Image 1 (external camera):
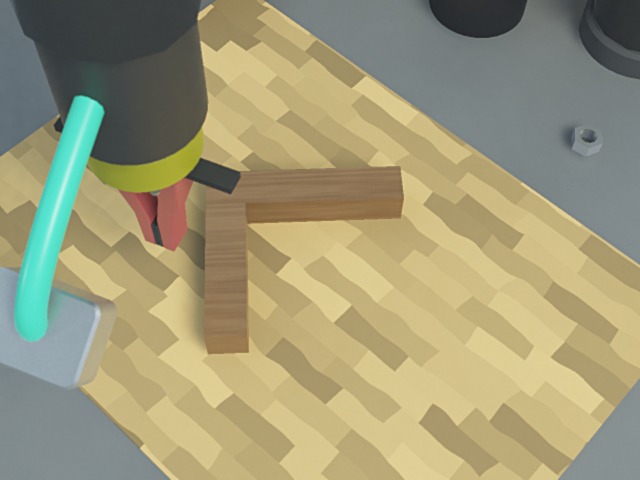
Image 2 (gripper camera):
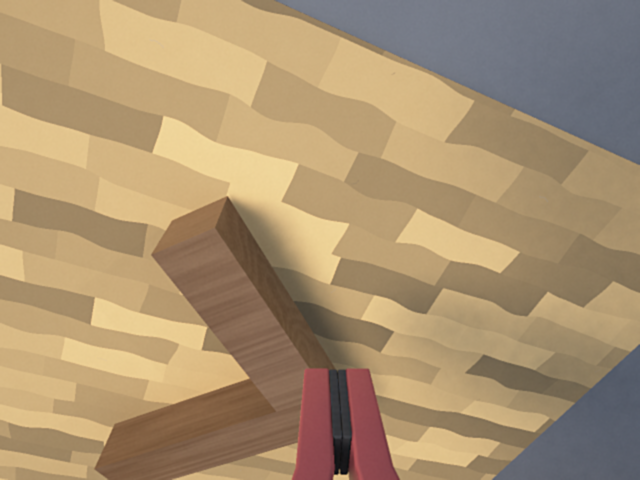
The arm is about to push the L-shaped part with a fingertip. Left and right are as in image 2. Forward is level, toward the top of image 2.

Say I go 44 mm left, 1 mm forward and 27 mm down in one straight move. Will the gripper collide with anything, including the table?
No.
